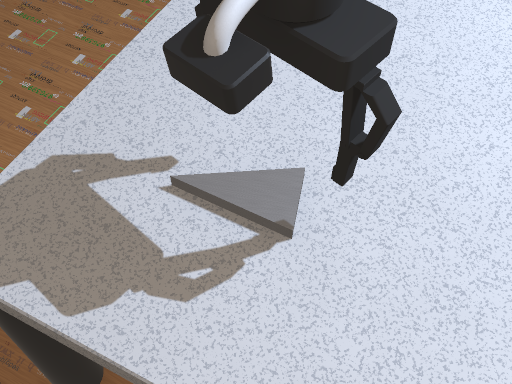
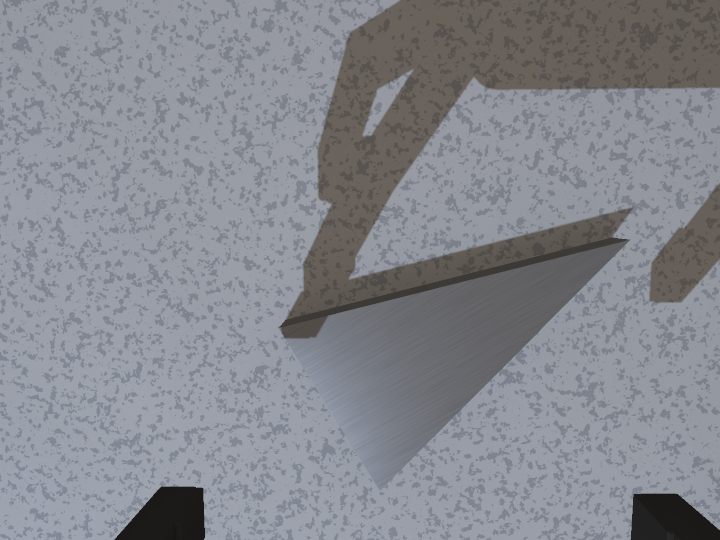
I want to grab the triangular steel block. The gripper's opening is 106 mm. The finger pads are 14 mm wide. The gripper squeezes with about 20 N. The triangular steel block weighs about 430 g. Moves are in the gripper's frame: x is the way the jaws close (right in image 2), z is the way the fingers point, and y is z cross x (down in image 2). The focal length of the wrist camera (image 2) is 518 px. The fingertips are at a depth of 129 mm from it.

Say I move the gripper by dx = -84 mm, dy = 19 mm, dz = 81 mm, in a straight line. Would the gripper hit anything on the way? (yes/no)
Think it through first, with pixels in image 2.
Path of the gripper's tip: (415, 515) to (195, 442)
Height above the table: 65 mm to -15 mm
After 76 mm, a finger hits the triangular steel block at (403, 445).
Answer: yes
